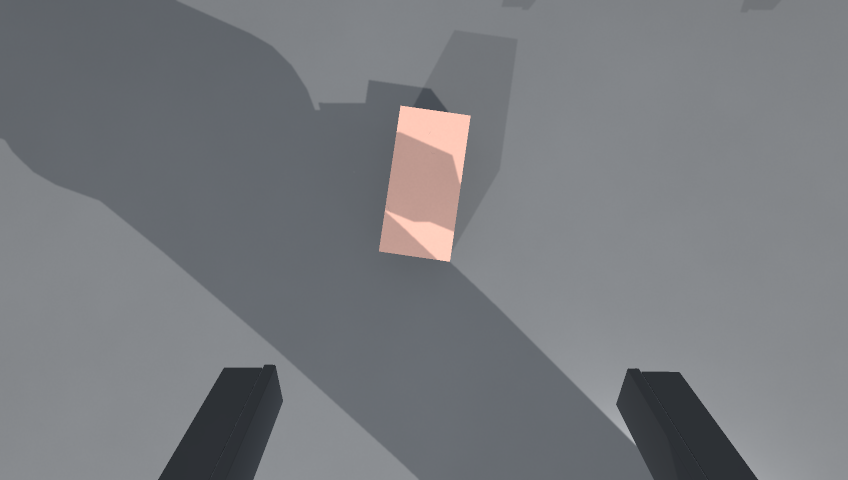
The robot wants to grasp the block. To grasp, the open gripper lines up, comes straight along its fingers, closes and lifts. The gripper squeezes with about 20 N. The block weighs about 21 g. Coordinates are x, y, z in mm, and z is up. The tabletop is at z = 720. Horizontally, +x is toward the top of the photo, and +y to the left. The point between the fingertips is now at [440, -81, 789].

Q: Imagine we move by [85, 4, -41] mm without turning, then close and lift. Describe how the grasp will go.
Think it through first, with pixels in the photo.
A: Open fingertips: [314, 72] and [540, 75]
Their height above the table: 28 mm
Way in: clear.
Between the pads: nothing. They close 12 mm to the side of it.
Answer: The fingers miss it, and close on air.
